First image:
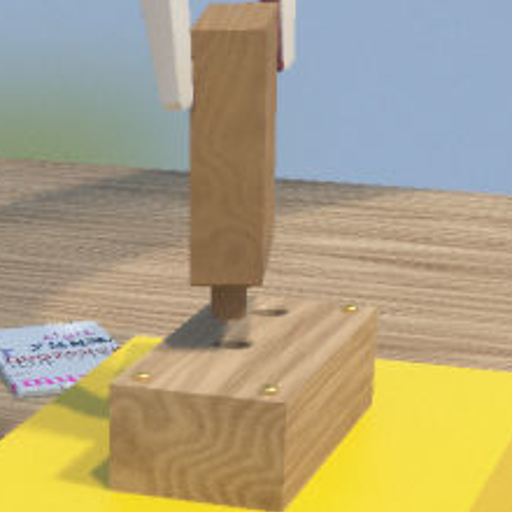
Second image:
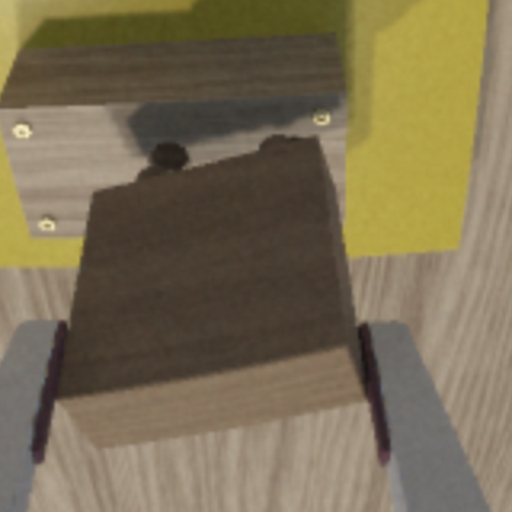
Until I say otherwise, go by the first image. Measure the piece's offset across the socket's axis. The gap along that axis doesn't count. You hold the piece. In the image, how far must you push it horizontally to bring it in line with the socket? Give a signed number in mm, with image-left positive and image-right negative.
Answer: -4.4 mm
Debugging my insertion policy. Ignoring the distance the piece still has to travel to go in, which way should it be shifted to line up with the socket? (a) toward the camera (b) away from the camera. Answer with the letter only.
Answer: b
